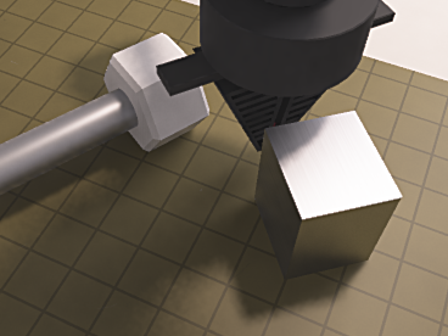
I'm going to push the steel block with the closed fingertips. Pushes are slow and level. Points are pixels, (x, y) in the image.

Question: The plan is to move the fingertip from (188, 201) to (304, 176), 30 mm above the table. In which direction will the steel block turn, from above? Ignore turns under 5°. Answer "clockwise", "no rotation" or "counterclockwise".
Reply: clockwise

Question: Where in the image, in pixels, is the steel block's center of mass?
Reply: (318, 197)
